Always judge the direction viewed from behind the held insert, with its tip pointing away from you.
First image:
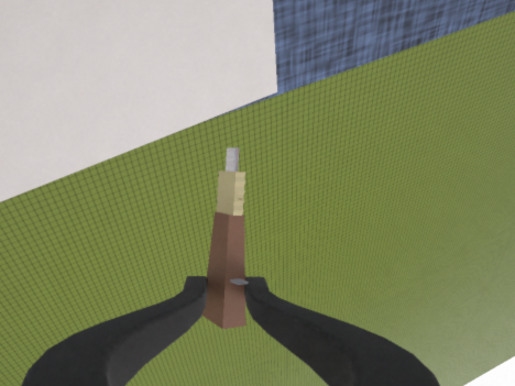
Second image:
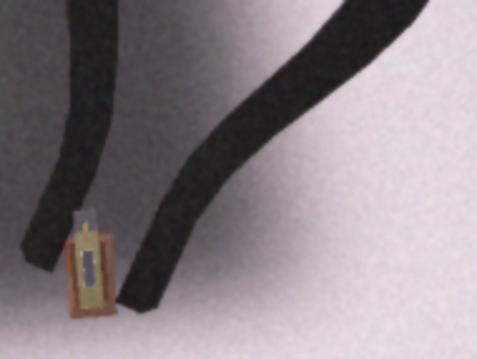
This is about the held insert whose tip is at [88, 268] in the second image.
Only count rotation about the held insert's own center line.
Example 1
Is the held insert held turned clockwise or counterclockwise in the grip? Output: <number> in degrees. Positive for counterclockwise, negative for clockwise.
-29
